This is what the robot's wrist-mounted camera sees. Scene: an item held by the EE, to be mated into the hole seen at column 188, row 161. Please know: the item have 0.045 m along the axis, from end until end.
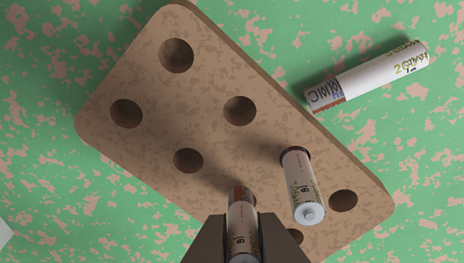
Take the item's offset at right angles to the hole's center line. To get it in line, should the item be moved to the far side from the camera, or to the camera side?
To the camera side, 12.1 mm.
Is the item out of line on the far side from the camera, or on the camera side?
On the far side from the camera, 12.1 mm.
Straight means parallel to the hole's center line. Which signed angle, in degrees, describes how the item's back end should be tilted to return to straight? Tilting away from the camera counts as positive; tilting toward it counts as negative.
+11°
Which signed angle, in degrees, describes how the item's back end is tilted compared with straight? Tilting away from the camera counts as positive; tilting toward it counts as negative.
-11°
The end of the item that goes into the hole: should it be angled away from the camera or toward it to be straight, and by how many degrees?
Toward the camera, 11°
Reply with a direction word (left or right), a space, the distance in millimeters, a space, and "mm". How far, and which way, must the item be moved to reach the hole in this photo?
left 23.4 mm
